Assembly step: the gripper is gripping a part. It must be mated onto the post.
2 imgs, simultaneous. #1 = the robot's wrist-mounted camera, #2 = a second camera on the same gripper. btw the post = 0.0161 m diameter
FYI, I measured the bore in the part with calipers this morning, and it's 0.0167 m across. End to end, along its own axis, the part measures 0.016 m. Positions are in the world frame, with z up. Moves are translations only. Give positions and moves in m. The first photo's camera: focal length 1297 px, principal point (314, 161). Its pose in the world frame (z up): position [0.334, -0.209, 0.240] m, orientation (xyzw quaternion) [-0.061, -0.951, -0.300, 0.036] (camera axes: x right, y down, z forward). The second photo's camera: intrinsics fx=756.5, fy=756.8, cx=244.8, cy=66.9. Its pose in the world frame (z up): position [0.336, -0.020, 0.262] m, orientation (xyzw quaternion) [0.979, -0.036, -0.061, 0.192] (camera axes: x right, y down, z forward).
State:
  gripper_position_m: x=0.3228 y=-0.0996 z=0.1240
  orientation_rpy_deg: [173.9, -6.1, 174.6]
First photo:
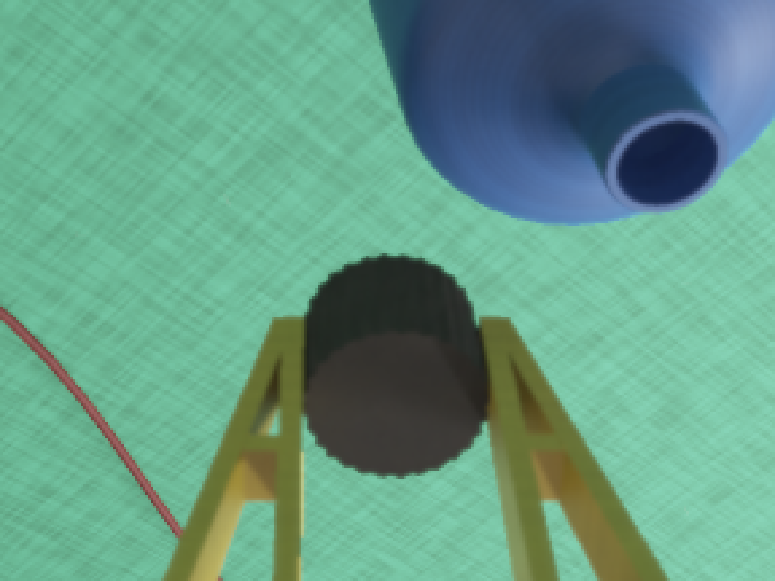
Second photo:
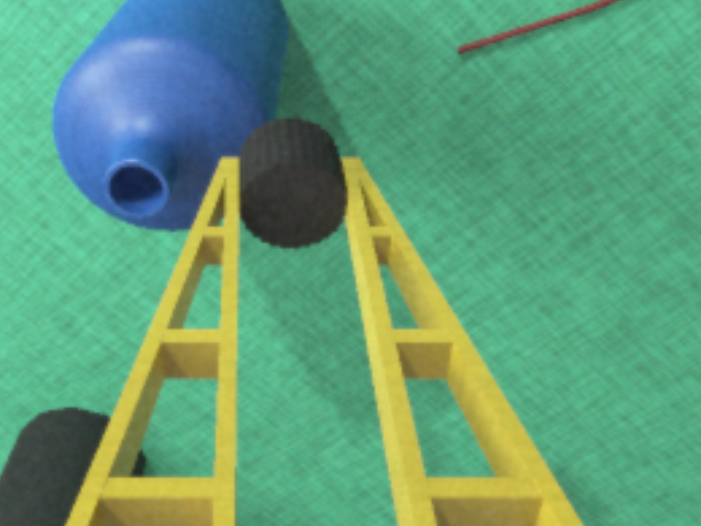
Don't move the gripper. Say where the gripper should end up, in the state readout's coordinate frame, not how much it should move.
x=0.3228 y=-0.0996 z=0.1240
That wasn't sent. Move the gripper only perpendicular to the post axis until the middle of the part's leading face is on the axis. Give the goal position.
x=0.2852 y=-0.1116 z=0.1240
